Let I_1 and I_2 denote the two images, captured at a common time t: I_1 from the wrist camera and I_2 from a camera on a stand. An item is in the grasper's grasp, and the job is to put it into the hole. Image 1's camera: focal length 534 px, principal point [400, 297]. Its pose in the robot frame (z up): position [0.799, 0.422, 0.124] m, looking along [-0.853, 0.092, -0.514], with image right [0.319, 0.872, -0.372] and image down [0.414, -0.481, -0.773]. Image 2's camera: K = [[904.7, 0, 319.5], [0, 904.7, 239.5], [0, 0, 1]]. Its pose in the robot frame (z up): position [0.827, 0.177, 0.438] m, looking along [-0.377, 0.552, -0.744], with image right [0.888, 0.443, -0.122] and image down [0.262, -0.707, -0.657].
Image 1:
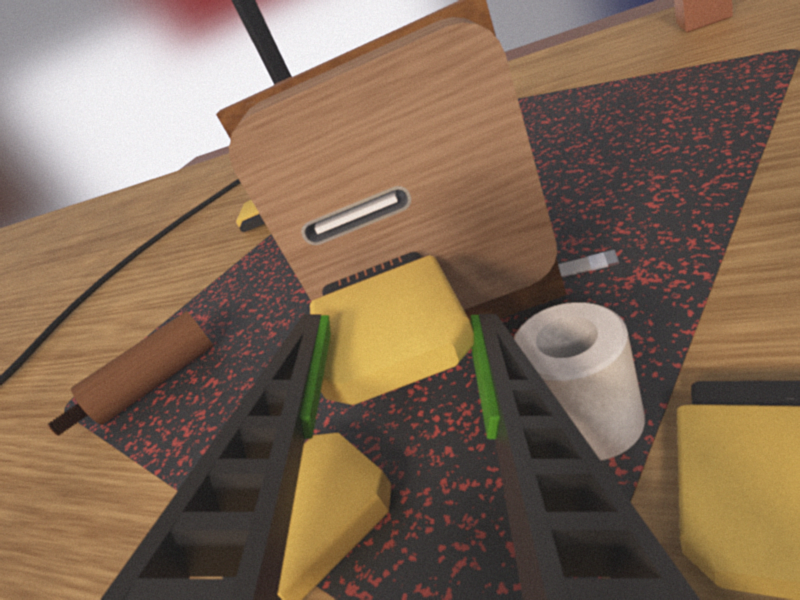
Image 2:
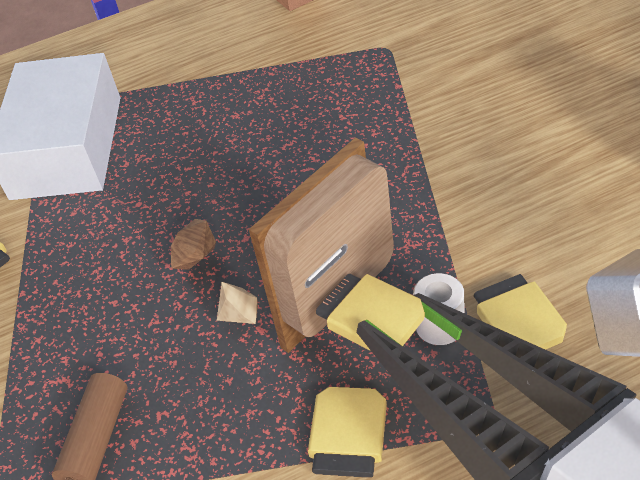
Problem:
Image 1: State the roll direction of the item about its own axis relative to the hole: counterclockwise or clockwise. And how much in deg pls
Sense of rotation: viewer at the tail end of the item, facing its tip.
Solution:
clockwise, 3°
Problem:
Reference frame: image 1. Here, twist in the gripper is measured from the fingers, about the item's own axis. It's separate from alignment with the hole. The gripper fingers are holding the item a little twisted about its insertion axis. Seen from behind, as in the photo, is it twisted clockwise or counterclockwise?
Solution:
Counterclockwise
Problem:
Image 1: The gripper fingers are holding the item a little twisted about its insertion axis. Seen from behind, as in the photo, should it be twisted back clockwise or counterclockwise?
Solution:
Clockwise
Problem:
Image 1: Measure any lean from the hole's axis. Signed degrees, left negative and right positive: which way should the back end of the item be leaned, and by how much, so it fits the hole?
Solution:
-6°
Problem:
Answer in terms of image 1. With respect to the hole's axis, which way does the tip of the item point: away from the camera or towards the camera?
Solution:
away
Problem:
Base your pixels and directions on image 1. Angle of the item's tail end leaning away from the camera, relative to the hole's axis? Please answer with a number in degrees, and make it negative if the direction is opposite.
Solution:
-3
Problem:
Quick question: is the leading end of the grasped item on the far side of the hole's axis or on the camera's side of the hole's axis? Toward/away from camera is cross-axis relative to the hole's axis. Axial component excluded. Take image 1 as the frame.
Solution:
far side
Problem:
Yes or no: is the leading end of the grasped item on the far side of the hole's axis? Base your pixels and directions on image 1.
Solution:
yes
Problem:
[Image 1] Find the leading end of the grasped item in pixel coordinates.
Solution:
[372, 275]
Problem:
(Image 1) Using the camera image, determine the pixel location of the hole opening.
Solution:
[355, 216]
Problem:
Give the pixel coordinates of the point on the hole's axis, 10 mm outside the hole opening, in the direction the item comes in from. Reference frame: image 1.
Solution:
[355, 230]
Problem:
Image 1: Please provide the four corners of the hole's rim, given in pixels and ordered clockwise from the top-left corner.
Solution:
[301, 227], [402, 186], [410, 204], [311, 244]
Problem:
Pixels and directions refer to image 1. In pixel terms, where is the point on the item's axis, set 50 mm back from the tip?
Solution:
[399, 374]
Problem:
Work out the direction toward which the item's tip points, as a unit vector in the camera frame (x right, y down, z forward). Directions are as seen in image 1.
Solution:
[-0.17, -0.49, 0.86]
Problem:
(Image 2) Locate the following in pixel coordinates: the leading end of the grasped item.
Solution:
[333, 293]
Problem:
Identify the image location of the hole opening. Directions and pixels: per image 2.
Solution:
[326, 265]
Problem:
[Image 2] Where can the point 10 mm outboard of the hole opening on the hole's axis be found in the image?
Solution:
[340, 274]
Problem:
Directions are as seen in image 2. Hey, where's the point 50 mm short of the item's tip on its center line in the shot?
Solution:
[410, 331]
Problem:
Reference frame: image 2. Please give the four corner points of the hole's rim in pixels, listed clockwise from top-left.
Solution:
[305, 281], [345, 243], [346, 250], [306, 288]
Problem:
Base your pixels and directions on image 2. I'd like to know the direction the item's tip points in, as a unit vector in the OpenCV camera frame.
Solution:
[-0.80, -0.37, 0.46]
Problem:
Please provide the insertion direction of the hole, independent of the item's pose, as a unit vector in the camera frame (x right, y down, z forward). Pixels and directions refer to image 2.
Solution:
[-0.73, -0.44, 0.51]
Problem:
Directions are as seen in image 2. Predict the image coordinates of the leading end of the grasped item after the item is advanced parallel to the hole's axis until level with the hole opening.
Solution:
[327, 289]
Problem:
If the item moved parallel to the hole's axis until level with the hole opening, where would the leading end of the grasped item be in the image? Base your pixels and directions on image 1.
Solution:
[371, 268]
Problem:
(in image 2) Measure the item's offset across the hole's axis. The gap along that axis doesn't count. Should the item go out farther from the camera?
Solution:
No
